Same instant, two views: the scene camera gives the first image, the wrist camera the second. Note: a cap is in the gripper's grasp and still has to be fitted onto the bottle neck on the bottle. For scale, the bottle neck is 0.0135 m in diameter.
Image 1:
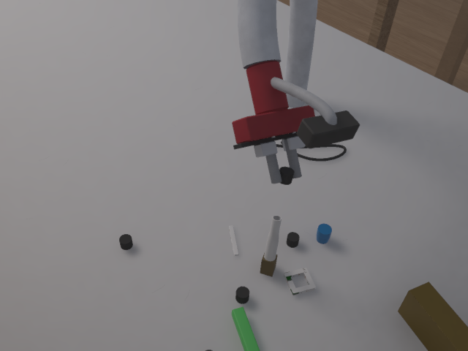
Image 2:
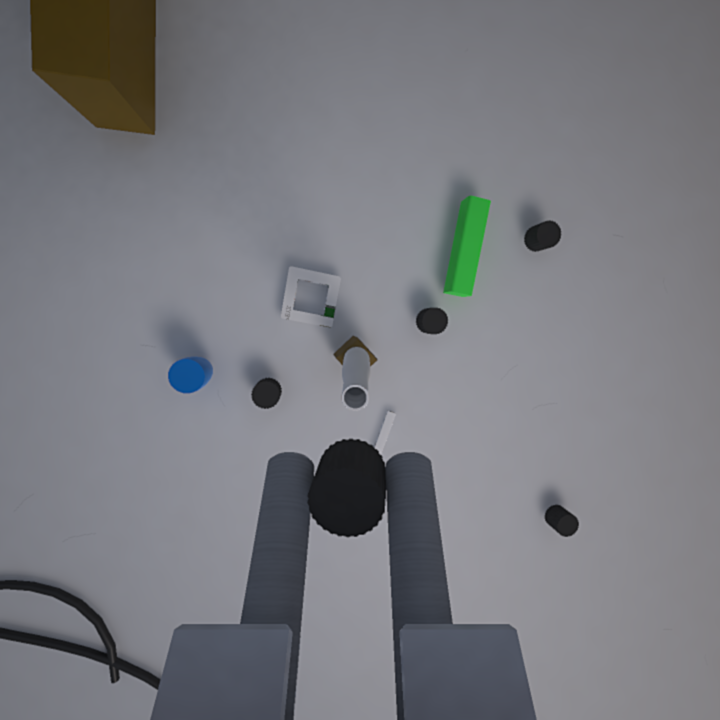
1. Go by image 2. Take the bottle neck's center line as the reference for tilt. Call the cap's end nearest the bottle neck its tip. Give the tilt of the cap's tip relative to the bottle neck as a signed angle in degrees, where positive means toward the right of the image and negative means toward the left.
+4°
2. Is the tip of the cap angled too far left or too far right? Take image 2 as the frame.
Too far right
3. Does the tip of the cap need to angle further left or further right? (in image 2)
Further left
